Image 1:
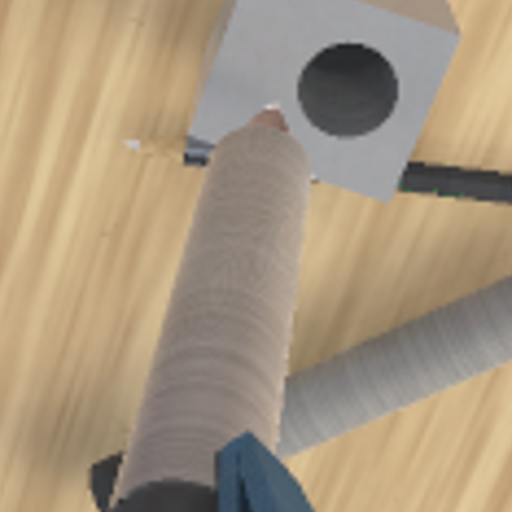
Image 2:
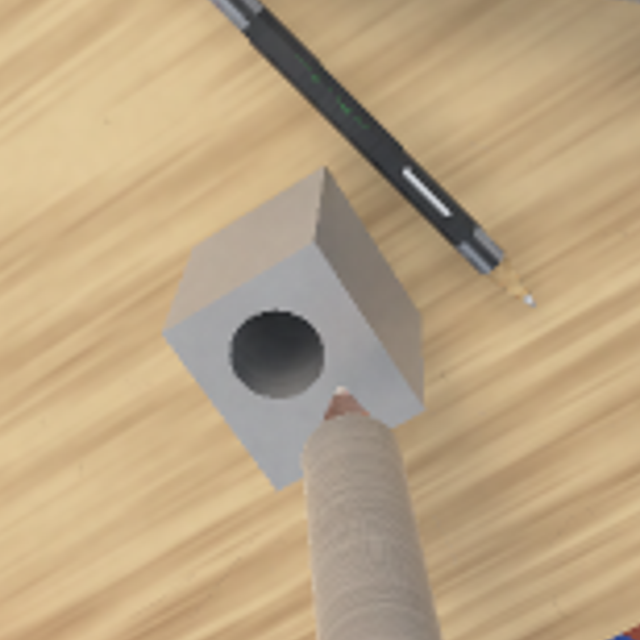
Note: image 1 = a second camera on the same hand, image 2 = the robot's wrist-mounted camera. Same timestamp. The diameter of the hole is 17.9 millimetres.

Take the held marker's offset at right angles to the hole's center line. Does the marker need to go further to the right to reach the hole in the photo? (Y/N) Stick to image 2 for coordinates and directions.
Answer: N
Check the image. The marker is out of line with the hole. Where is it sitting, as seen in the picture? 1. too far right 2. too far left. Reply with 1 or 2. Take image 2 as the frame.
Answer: 1
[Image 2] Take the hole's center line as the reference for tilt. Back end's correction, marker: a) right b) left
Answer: b
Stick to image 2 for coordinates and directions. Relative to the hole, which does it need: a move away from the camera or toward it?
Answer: toward
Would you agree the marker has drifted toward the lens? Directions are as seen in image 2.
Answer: No
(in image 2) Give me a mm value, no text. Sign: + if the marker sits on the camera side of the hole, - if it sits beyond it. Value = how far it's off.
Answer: -4.6
